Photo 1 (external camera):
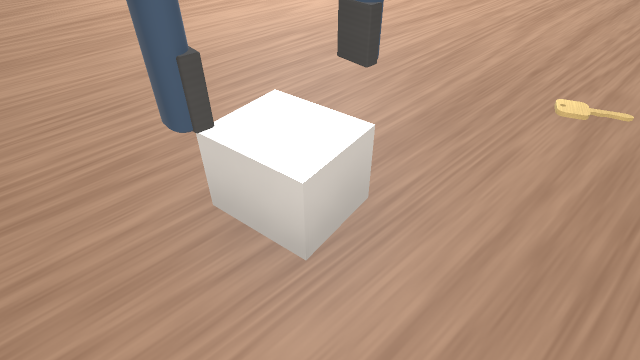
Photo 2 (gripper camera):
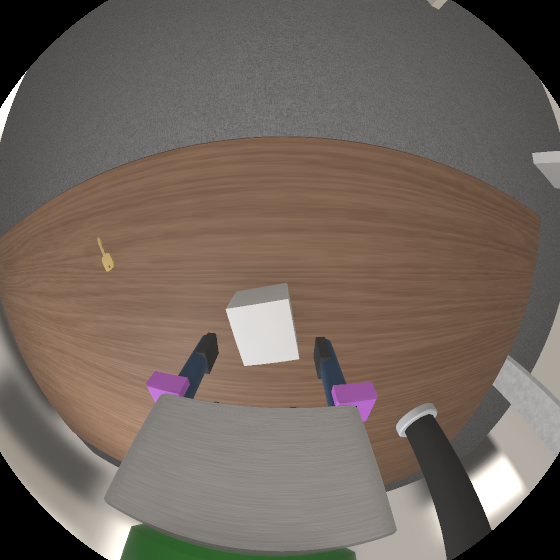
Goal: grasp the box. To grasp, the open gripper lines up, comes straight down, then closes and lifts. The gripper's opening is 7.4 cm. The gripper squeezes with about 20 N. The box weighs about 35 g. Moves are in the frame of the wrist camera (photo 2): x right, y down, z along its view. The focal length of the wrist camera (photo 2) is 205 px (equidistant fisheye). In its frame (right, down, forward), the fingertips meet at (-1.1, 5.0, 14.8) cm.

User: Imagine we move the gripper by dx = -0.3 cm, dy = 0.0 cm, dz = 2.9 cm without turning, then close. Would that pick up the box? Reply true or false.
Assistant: true

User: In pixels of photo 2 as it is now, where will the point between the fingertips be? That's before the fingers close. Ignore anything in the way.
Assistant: (263, 336)
